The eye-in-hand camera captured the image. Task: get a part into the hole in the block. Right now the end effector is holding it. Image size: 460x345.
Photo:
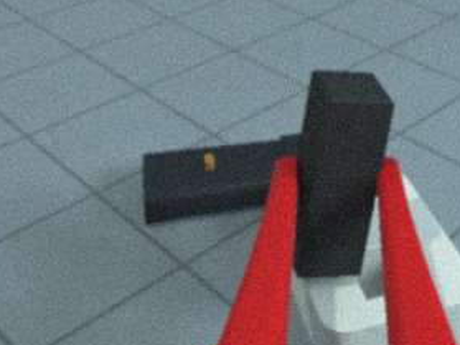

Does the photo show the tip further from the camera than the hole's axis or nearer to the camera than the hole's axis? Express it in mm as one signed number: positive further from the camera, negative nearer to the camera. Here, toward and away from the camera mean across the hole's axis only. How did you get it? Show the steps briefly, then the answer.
Tip at (320, 257), hole at (385, 268)
Gap along the axis ≈ 3.1 mm
Pushed straight in, it lands at (320, 269)
Its miss has a component of 2.3 px nearer to the camera
Scale that way ≈ 3.07 px/mm
Offset = 2.3 / 3.07 = 0.7 mm
Answer: -0.7
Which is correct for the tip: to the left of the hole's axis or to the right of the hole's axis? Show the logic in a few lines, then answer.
Tip at (320, 257), hole at (385, 268)
Gap along the axis ≈ 3.1 mm
Pushed straight in, it lands at (320, 269)
Its miss has a component of 65.7 px to the left
Scale that way ≈ 4.36 px/mm
Offset = 65.7 / 4.36 = 15.1 mm
Answer: Left
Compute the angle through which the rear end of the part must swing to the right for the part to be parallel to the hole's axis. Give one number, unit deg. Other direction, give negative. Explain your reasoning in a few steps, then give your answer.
Tip at (320, 257)
30 mm back along its center line: (342, 138)
If it were straight, that would be at (319, 142)
The difference has a component of 22.9 px to the right
At about 4.56 px/mm, that's 22.9 / 4.56 = 5.0 mm
Its rear end leans asin(5.0 / 30) = 10° that way, so its tip points to the left
Answer: -10
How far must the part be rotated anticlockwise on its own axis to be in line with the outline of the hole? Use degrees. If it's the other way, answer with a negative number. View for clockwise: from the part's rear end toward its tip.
+3
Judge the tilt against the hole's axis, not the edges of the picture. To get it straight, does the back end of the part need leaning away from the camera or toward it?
Toward the camera
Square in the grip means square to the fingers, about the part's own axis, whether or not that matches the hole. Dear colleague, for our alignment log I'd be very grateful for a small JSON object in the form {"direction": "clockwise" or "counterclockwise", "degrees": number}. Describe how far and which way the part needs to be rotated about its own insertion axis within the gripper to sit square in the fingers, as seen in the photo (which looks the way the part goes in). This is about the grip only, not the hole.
{"direction": "clockwise", "degrees": 16}
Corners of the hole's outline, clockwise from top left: (344, 253), (403, 240), (429, 283), (366, 298)
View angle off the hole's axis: 50°
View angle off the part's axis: 56°
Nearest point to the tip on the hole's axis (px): (386, 256)
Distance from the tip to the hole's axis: 15.1 mm
